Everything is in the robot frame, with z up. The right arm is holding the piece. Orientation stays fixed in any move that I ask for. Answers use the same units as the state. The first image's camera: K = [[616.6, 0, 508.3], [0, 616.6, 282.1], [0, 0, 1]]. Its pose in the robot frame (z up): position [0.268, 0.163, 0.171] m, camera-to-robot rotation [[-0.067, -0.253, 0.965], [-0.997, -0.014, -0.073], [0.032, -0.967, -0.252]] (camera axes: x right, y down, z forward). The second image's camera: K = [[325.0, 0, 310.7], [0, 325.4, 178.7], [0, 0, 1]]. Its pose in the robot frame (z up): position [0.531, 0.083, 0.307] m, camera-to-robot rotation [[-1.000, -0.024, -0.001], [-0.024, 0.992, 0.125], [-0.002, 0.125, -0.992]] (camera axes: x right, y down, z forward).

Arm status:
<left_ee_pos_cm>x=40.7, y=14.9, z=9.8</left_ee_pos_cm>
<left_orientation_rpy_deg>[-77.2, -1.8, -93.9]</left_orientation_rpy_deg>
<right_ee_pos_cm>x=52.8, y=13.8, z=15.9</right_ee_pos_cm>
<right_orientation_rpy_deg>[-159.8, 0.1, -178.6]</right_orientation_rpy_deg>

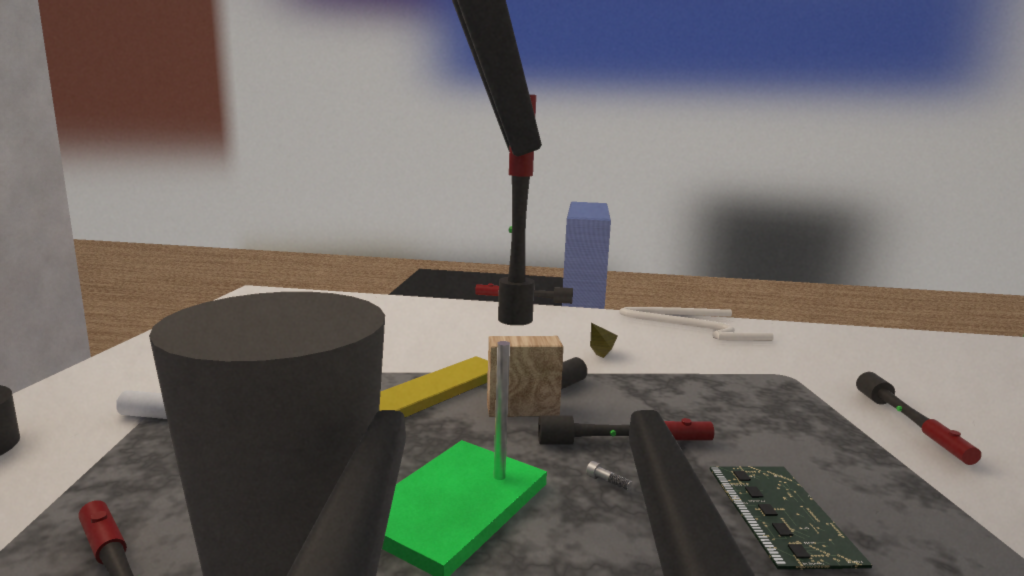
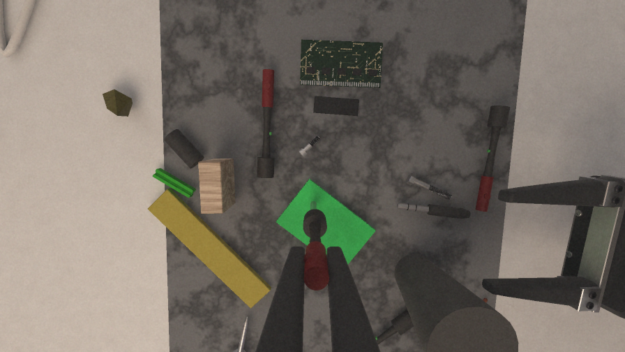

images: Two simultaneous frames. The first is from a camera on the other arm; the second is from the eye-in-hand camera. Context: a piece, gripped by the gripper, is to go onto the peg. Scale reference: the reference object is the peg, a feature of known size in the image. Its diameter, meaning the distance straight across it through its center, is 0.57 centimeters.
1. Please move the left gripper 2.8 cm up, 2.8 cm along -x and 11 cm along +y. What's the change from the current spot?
x=-2.8, y=11.0, z=2.8
